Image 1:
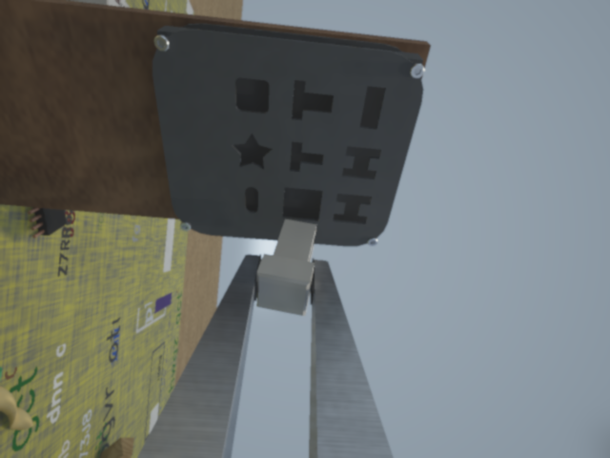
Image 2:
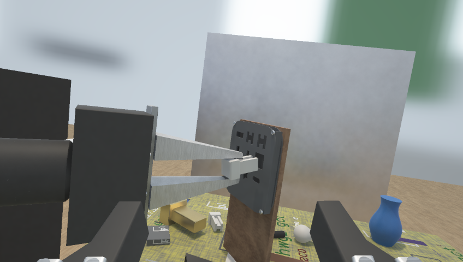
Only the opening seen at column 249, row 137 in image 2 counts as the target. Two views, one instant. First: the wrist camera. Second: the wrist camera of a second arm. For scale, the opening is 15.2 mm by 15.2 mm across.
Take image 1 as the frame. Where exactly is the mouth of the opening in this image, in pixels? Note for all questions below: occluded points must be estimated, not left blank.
(361, 163)
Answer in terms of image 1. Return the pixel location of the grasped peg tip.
(299, 233)
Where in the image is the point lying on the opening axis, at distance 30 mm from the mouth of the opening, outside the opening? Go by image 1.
(368, 200)
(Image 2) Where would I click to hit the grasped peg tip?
(254, 162)
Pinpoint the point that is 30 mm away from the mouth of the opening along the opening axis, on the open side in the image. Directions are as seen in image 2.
(230, 136)
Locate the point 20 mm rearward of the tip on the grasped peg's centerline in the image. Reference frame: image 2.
(240, 165)
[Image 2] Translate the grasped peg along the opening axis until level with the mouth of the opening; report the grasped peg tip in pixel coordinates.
(262, 162)
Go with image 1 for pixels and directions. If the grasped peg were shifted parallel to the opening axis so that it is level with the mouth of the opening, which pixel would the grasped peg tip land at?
(300, 217)
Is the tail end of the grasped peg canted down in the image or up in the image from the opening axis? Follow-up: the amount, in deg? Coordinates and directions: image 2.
9 degrees down
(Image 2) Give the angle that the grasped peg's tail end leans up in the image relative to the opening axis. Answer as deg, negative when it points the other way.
-9
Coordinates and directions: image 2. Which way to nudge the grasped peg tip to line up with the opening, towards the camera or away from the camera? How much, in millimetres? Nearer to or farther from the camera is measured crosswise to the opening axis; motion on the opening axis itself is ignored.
27 mm away
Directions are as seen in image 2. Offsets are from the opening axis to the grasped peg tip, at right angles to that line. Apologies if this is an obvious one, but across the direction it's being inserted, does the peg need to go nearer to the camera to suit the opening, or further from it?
further
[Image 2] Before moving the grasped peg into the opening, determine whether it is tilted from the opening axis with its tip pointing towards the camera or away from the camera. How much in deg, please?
0 degrees
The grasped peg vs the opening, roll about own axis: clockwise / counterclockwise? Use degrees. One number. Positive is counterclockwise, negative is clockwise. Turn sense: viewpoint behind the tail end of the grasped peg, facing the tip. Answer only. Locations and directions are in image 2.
0
